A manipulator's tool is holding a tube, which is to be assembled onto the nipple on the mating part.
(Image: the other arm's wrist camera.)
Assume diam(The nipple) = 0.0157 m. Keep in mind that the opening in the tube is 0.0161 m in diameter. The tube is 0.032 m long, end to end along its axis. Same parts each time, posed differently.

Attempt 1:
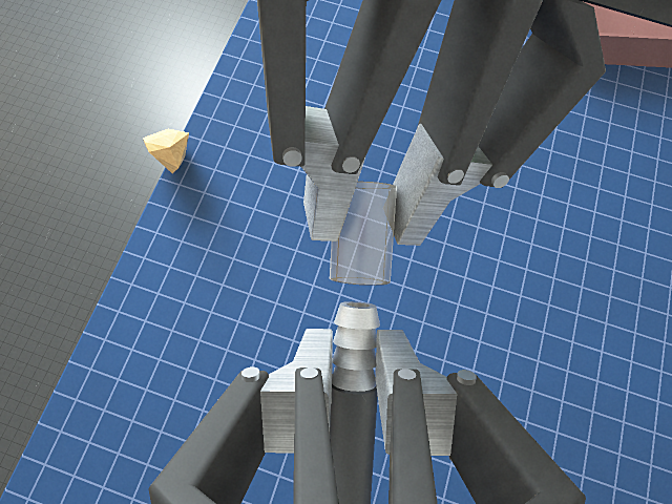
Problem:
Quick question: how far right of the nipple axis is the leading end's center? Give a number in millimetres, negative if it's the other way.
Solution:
0
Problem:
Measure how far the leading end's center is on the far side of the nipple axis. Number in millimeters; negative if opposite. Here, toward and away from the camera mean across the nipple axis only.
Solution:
0

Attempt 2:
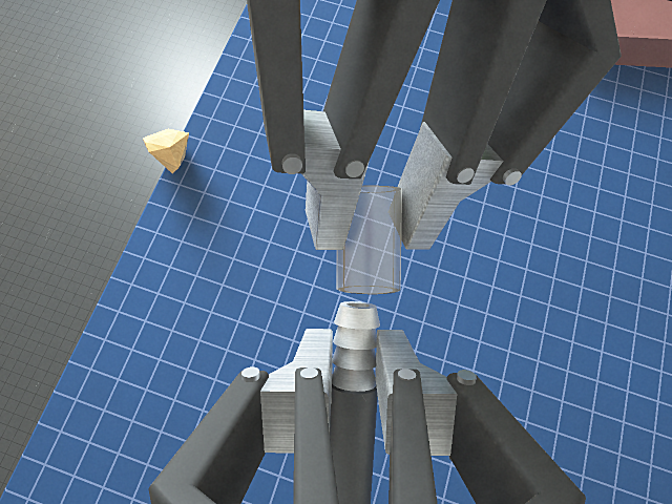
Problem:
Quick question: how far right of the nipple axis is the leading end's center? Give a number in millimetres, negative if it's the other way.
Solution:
3
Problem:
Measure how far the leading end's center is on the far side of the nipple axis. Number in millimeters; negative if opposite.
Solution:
-6

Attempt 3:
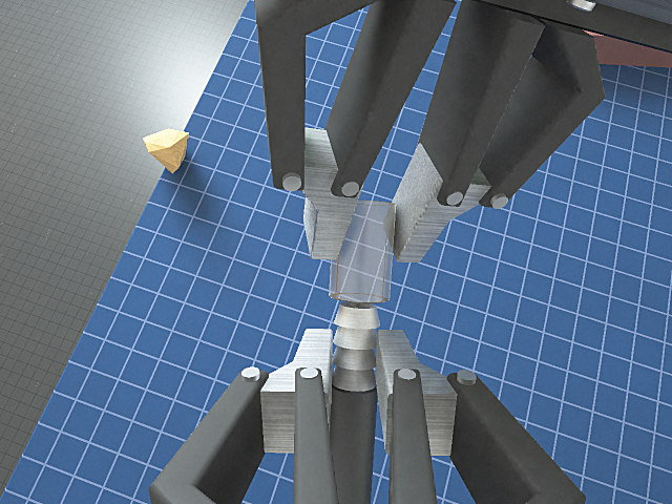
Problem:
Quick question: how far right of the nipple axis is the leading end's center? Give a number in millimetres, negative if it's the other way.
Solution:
0
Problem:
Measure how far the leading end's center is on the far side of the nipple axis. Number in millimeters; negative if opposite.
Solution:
0

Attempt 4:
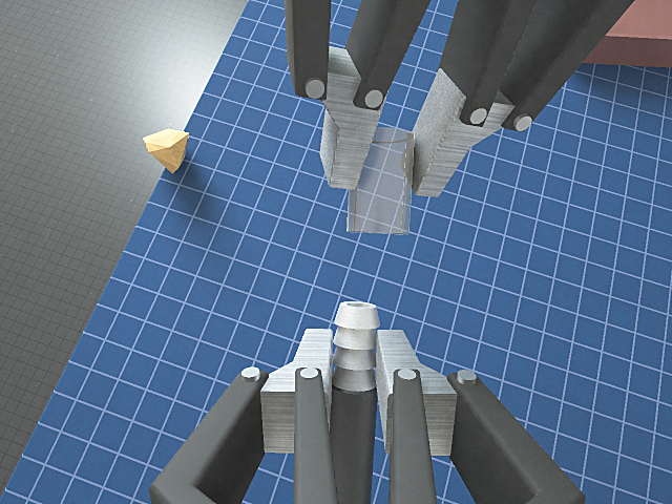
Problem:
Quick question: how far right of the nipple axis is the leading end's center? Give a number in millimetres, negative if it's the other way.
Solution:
5
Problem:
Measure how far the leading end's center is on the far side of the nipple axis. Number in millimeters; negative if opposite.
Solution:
-1

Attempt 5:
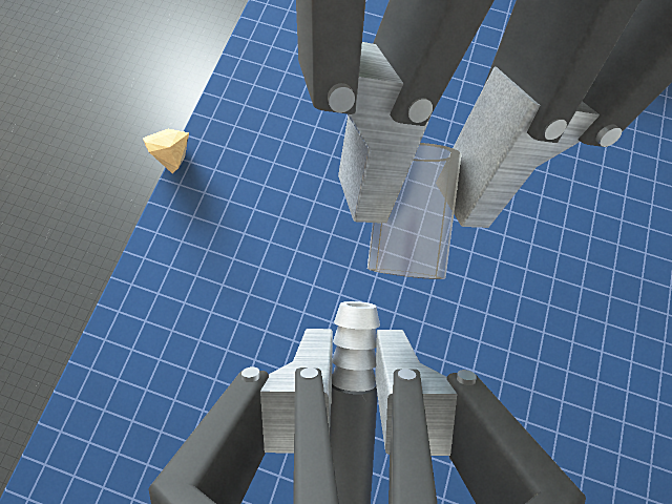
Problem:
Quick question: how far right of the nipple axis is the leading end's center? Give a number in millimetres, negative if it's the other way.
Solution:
13
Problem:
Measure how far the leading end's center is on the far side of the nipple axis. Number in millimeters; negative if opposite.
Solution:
-26

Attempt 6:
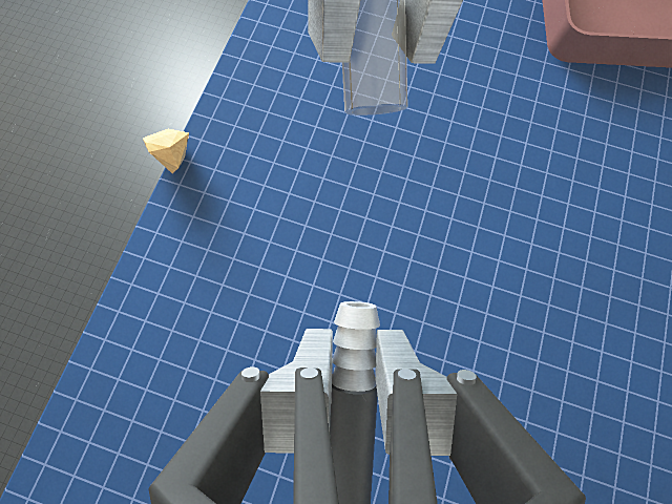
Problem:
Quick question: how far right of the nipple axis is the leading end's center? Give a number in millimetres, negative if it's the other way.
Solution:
2
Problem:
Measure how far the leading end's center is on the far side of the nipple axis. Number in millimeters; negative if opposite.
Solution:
0

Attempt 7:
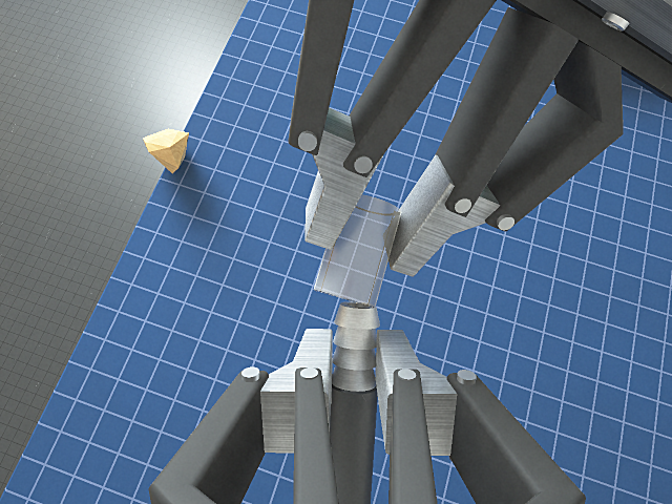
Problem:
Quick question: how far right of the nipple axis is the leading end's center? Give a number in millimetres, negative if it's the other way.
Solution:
-5
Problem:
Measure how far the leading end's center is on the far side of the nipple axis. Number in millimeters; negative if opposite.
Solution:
-7

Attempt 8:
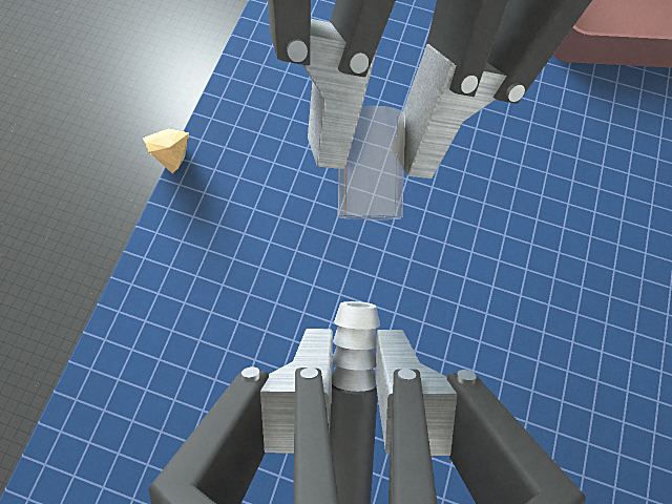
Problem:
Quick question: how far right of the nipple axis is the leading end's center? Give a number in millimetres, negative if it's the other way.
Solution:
2
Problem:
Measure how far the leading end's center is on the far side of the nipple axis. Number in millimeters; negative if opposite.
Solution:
-6
